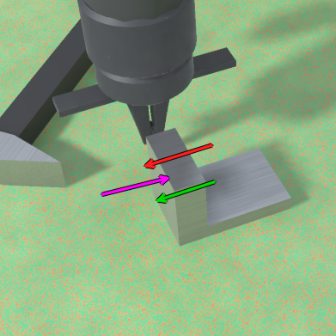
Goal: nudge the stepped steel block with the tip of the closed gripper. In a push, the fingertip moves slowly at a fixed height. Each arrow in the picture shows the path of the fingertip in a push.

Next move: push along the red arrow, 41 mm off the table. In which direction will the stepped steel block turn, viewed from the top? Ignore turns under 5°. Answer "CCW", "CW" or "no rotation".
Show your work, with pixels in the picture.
The push goes from (211, 145) to (146, 165).
In the picture, it goes mostly left.
The center of mass is at (199, 188). Projected to the push's height, it's at (197, 167).
The push's line passes above the center of mass.
Pushing left, above the center of mass, turns it counterclockwise.
Answer: CCW
